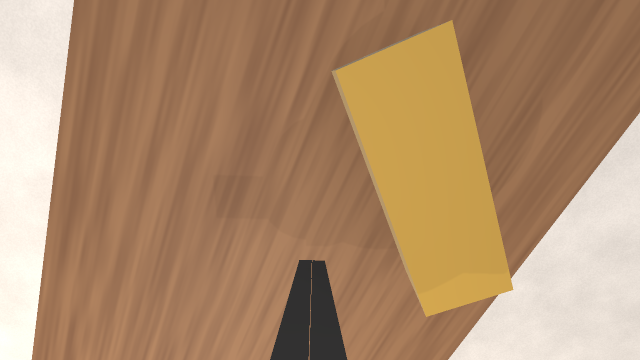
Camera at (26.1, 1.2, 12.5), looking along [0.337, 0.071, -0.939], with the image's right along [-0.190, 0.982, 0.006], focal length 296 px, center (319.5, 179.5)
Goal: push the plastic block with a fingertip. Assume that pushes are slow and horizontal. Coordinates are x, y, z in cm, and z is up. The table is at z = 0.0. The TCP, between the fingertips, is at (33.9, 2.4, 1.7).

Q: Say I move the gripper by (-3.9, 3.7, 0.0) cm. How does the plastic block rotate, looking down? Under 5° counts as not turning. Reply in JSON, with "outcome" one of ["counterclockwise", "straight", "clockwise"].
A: {"outcome": "counterclockwise"}

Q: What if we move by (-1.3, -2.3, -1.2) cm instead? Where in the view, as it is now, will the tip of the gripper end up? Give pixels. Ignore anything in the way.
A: (268, 217)
